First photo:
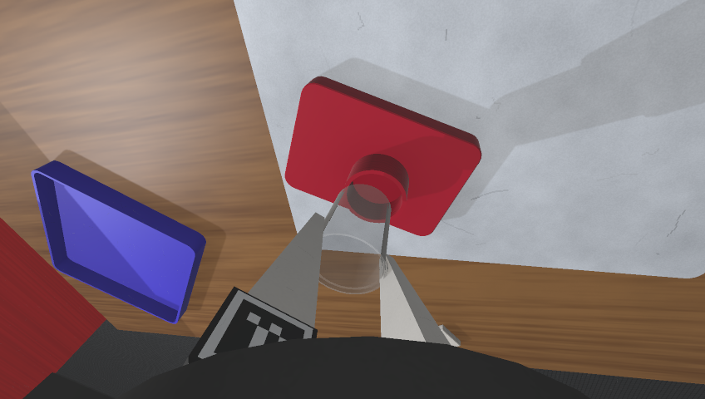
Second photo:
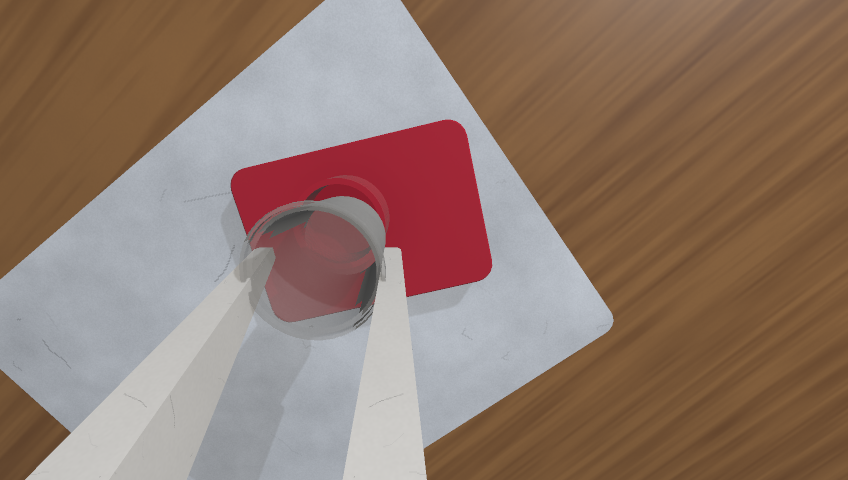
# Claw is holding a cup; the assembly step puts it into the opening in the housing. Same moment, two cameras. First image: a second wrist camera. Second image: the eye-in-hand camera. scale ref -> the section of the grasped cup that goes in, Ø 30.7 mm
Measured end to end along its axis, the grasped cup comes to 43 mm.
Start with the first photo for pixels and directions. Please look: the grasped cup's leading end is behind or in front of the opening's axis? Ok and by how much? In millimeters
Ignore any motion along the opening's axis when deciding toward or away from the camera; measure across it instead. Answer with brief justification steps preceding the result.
The first photo: leading end at (363, 207), opening at (374, 198)
The second photo: leading end at (344, 237), opening at (339, 224)
Let g be the gap along the axis, d the offset away from the first photo's camera, and s the offset to the right in the first photo
s ≈ -4.5 mm
In the first photo it looks 6.6 mm out along the axis: 0.6 g + 0.8 d + 0.02 s = 6.6
In the second photo it looks 4.8 mm across the axis (down is positive): -0.93 d - 0.36 s = 4.8
Solving: g = 15.7 mm, d = -3.4 mm
=> 3.4 mm in front

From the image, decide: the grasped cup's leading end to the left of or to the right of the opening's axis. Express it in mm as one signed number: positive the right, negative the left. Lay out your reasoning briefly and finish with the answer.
Leading end at (363, 207), opening at (374, 198)
Gap along the axis ≈ 15.8 mm
Pushed straight in, it lands at (368, 191)
Its miss has a component of 7.6 px to the left
Scale that way ≈ 1.69 px/mm
Offset = 7.6 / 1.69 = 4.5 mm
=> -4.5
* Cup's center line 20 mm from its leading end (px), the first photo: (355, 231)
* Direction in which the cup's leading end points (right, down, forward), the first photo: [0.22, -0.57, 0.79]
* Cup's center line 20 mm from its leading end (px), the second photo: (332, 251)
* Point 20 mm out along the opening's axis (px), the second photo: (327, 235)
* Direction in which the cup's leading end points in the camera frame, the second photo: [-0.01, -0.23, 0.97]
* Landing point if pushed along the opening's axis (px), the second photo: (352, 228)
